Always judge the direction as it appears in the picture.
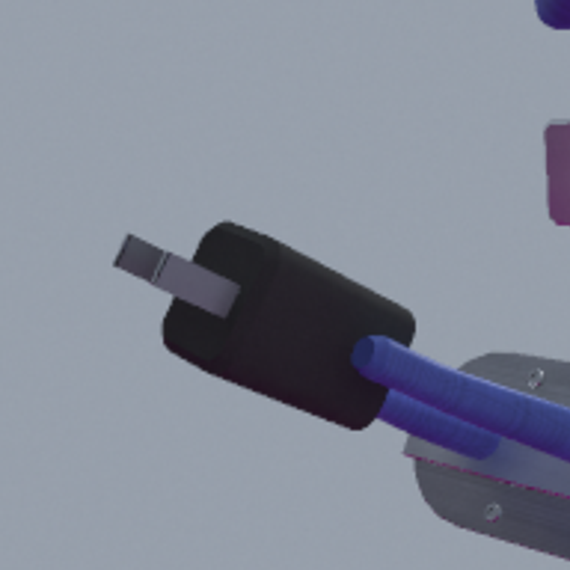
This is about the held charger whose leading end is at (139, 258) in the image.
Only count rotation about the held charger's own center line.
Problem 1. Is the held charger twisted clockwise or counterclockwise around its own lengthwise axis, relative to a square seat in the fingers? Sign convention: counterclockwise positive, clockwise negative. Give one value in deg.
-9.3
